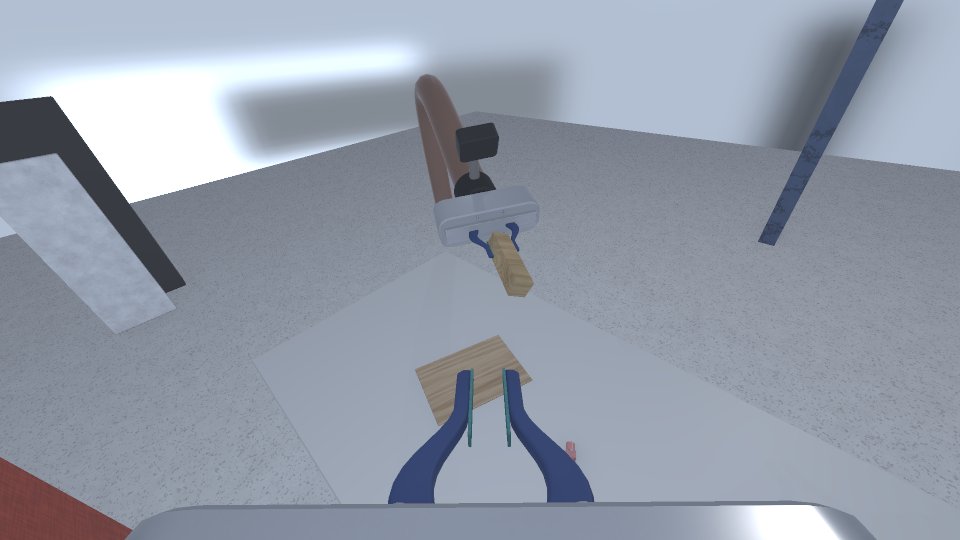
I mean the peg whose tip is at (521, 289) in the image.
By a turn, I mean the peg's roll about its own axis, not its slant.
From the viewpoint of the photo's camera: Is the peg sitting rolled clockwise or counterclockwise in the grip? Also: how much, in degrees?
27° clockwise
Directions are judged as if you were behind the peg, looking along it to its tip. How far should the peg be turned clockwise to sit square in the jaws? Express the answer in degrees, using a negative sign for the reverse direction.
27
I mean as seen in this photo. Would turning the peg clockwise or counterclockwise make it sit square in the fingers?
counterclockwise
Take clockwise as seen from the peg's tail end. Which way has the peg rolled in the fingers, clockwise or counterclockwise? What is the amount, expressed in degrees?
27° counterclockwise
